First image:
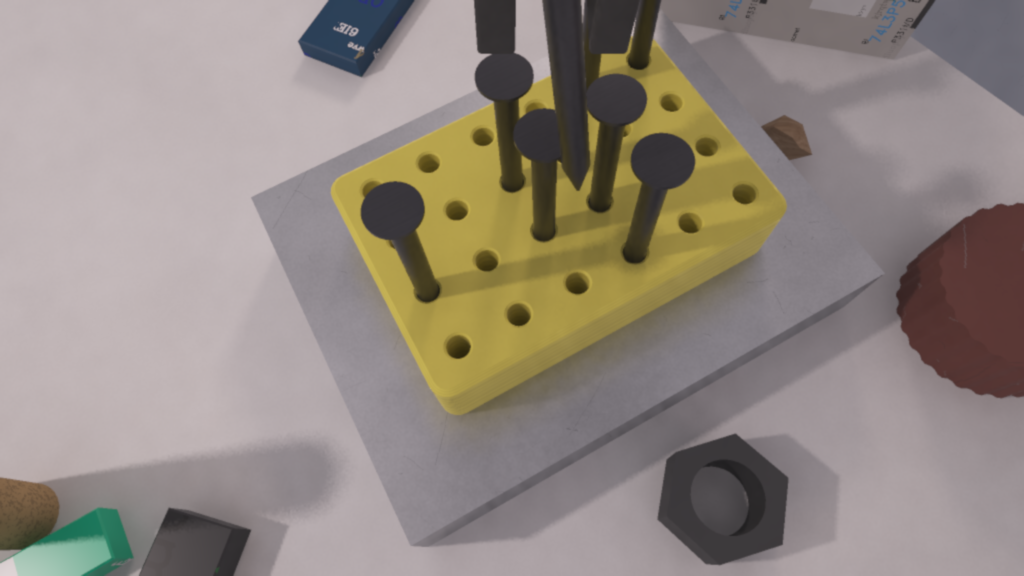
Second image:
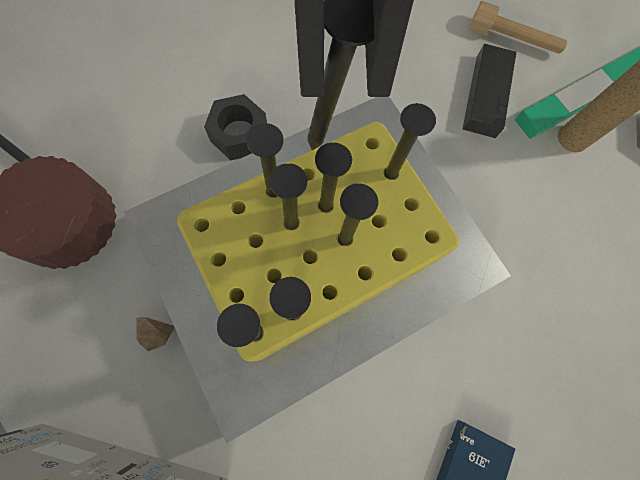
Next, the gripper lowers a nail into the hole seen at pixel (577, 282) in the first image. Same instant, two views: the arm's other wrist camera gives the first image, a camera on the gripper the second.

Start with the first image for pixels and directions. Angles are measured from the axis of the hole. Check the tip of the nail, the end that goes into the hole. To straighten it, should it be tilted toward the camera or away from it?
Away from it
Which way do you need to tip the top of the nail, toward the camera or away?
toward
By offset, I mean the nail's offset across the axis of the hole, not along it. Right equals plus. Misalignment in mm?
-2 mm
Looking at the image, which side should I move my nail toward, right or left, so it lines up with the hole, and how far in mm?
Right, 2 mm
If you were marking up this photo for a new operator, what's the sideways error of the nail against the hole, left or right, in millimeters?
Left, 2 mm
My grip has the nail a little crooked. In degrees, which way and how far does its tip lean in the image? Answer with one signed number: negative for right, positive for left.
-6°
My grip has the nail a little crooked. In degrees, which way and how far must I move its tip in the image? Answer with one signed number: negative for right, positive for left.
6°
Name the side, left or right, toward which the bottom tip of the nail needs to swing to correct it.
left
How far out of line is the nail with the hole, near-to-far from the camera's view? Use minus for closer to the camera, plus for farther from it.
+7 mm
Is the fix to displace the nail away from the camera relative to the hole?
No
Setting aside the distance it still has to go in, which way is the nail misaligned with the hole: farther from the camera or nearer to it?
Farther
